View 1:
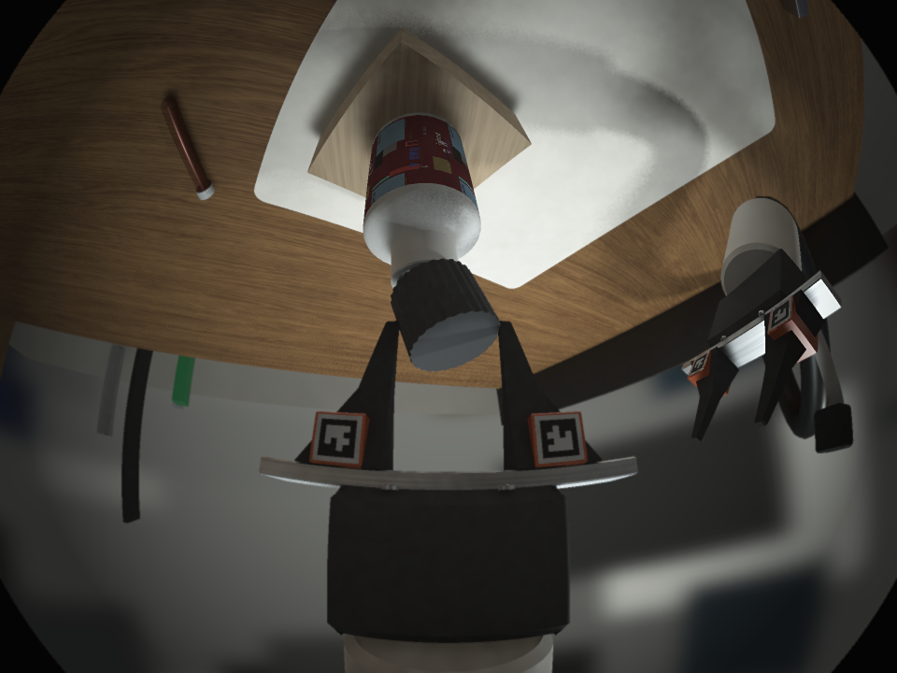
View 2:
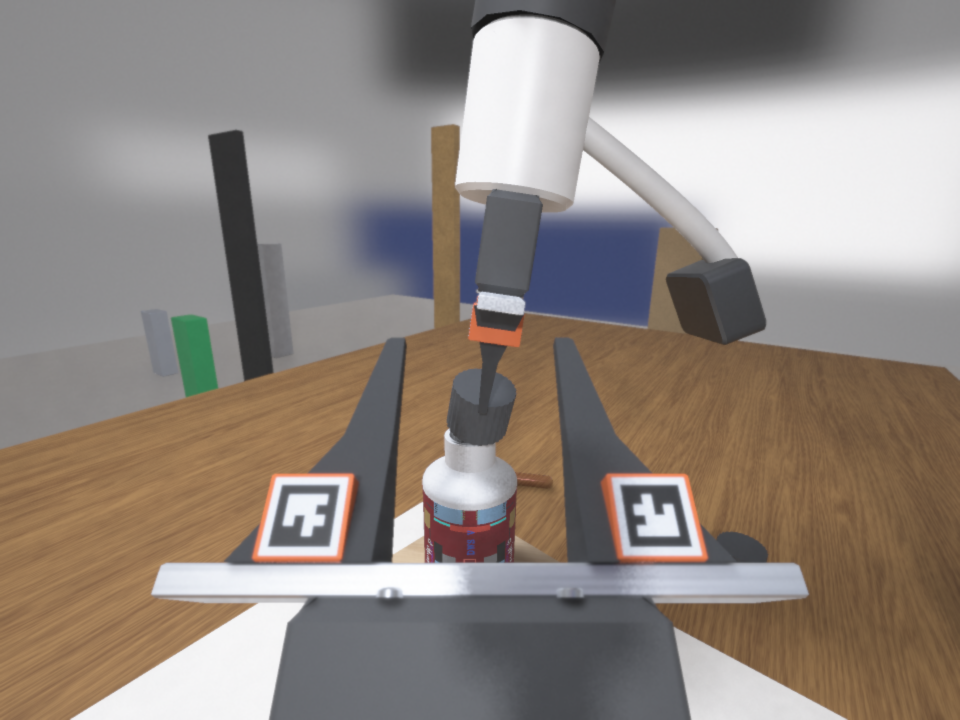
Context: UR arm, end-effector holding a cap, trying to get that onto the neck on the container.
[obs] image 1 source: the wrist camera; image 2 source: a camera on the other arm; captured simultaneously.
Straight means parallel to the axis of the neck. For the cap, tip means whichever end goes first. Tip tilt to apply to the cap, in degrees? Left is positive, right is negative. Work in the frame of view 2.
-9.0°
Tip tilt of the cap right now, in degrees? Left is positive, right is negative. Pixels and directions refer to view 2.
+9.0°
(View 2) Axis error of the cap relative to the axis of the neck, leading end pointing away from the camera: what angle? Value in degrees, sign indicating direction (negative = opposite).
15.6
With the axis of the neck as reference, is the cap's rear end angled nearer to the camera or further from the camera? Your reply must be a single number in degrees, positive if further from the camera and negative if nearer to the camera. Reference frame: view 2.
-15.6
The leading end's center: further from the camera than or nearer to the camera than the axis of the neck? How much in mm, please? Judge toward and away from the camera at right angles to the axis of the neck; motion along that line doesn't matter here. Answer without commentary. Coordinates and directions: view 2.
nearer, 2.7 mm
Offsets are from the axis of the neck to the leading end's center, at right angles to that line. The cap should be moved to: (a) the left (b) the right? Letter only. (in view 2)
a
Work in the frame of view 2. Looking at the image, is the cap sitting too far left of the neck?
No
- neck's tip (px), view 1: [426, 282]
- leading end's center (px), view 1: [432, 292]
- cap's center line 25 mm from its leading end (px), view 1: [453, 337]
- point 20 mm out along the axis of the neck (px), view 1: [429, 321]
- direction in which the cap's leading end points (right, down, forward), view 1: [-0.35, -0.78, 0.52]
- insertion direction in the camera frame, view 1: [-0.10, -0.91, 0.40]
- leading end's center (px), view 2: [476, 424]
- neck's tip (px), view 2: [470, 433]
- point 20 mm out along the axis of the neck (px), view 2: [470, 403]
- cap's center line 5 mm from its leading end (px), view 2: [478, 417]
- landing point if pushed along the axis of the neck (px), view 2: [476, 435]
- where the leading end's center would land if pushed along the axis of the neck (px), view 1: [431, 277]
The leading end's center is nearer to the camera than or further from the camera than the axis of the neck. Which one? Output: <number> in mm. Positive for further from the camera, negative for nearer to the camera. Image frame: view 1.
-4.0
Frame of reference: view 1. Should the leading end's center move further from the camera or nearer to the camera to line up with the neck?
further
